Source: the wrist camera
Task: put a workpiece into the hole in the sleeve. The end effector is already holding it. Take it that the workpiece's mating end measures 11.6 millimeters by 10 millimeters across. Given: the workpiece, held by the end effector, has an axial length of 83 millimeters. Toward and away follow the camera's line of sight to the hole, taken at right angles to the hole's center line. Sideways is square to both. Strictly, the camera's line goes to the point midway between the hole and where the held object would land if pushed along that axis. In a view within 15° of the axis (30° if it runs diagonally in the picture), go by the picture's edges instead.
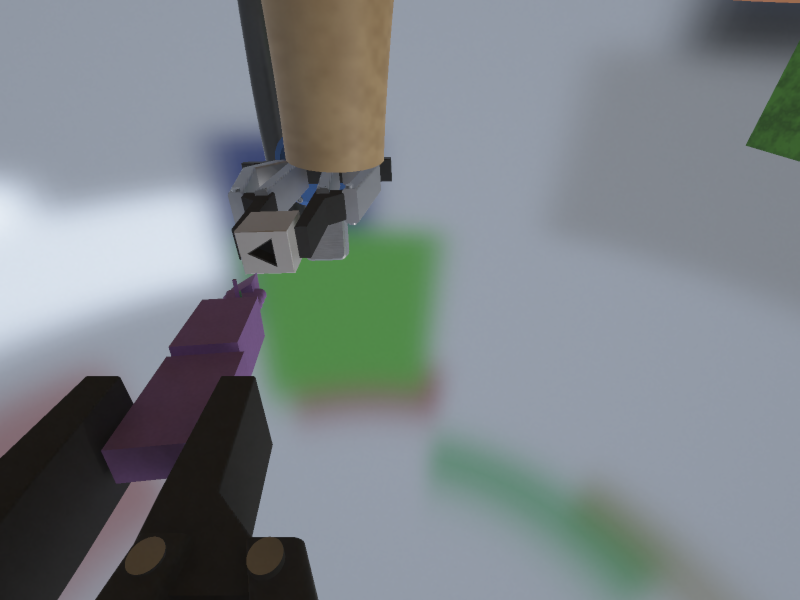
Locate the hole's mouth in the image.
[265, 253]

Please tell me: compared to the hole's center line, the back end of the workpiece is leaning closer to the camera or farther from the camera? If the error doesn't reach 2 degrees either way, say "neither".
Closer

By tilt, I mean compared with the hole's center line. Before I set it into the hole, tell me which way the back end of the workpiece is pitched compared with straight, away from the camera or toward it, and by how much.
Toward the camera by 9°

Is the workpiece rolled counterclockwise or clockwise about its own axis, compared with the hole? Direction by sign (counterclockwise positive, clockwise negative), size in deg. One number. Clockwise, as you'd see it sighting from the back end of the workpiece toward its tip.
-2

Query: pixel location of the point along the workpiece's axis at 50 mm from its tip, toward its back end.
[211, 363]

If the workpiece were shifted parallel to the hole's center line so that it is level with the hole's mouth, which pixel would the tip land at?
[270, 253]

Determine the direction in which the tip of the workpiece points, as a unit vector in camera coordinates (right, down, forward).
[-0.12, -0.44, 0.89]

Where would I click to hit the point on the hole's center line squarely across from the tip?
[244, 286]

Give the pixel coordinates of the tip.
[250, 286]

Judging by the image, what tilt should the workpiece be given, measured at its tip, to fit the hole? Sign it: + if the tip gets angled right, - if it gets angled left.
2°

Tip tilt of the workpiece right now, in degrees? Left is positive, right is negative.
+2°

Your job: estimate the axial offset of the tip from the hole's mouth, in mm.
28 mm
